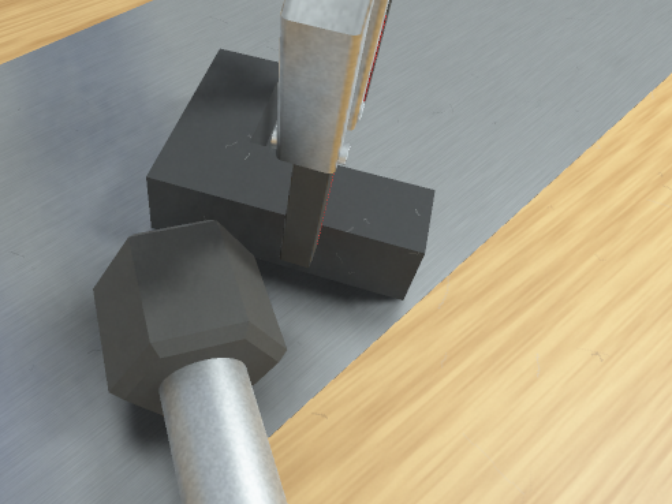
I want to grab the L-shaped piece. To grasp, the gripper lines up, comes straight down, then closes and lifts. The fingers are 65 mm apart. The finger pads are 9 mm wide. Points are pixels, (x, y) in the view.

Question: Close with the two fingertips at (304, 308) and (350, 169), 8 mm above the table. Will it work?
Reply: Yes.
